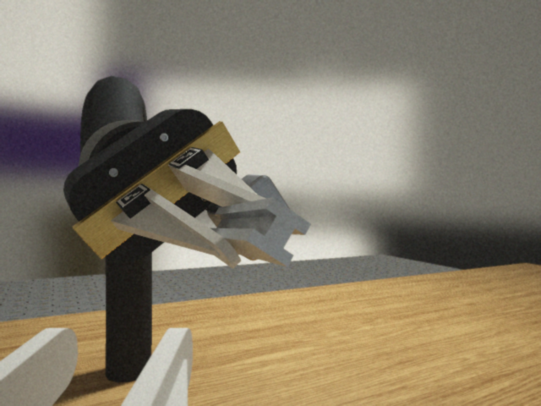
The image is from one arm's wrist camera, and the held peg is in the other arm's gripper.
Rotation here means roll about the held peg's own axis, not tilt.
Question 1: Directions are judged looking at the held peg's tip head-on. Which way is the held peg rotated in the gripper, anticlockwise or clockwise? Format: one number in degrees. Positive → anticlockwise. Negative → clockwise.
19

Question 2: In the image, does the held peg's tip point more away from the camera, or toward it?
toward

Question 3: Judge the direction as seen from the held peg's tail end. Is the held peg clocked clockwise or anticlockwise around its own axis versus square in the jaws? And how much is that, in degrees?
clockwise, 19°
